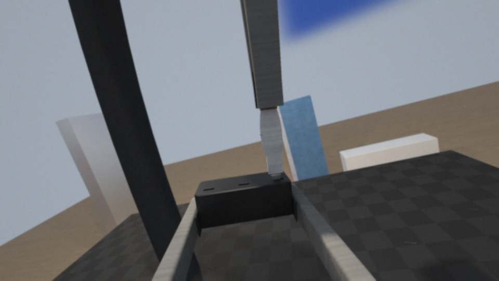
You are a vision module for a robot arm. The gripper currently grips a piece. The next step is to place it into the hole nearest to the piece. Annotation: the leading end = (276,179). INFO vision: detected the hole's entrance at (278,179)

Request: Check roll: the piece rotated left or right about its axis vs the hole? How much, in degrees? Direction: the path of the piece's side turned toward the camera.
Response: Can't tell exactly from this view: somewhere between 43° left and 7° right. A closer look or another angle would help.
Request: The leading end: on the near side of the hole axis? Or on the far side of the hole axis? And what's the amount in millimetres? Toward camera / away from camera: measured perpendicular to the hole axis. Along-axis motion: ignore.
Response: near side, 0.9 mm
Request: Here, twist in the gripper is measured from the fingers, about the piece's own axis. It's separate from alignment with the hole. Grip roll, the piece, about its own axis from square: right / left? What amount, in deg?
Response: Hard to tell from this view: somewhere between 38° left and 11° right. I'd look again from closer, or from another side.
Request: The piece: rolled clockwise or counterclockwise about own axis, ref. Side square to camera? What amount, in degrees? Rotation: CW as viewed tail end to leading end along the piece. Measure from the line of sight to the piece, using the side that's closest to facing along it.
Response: Unclear from this view: probably between 23° clockwise and 26° counterclockwise. A closer look or another angle would help.
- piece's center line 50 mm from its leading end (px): (268,110)
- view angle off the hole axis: 69°
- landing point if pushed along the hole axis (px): (276,179)
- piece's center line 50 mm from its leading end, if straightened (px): (268,110)
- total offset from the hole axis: 1.9 mm
